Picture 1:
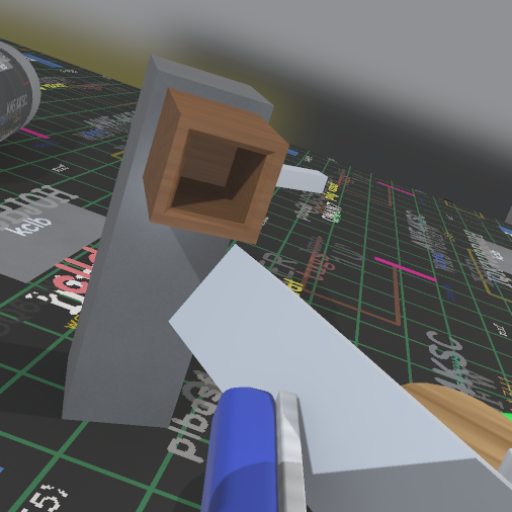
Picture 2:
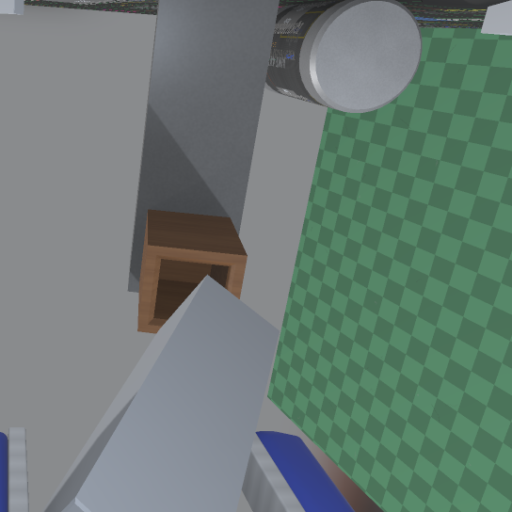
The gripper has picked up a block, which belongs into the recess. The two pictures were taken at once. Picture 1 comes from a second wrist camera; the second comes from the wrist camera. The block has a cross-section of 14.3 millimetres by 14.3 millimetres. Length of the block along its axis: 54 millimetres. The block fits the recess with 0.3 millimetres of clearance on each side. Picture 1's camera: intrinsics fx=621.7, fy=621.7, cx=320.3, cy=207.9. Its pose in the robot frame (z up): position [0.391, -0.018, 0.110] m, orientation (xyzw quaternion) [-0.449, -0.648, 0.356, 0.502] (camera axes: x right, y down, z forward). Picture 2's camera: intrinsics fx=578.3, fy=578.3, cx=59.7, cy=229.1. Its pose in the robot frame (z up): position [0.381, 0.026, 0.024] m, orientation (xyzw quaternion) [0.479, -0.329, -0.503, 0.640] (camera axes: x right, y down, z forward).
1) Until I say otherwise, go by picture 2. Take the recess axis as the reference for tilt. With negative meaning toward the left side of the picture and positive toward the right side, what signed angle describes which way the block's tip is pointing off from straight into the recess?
+17°
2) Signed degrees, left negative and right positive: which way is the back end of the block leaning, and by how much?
-17°
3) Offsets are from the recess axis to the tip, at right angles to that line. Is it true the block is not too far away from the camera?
Yes
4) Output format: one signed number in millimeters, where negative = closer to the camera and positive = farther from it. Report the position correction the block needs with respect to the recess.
8.0
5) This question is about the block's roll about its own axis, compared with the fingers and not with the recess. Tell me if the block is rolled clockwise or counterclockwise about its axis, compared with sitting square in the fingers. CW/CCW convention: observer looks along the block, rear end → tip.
Clockwise
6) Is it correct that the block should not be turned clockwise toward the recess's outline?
Yes
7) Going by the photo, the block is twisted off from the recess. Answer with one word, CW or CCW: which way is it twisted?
CW
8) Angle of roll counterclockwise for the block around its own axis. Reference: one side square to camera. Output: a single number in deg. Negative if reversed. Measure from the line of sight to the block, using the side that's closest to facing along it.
-16
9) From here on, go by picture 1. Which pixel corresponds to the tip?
(232, 303)
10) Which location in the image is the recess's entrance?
(220, 183)
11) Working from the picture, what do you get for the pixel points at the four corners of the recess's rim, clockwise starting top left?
(193, 136), (268, 156), (245, 226), (171, 209)
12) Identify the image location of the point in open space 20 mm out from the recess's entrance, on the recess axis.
(239, 220)
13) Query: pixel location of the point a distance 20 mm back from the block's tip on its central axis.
(304, 379)
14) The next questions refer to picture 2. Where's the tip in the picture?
(216, 329)
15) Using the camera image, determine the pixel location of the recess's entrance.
(190, 295)
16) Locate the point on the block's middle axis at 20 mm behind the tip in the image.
(187, 393)
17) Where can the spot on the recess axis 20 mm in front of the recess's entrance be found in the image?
(197, 338)
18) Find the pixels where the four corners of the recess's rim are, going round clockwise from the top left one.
(161, 260), (229, 268), (219, 328), (153, 320)
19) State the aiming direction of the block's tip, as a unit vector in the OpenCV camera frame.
[0.43, -0.30, 0.85]
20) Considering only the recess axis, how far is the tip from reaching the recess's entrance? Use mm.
32.7 mm
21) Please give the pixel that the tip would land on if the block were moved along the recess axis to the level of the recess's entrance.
(200, 259)
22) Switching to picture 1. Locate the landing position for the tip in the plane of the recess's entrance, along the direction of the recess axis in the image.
(202, 222)
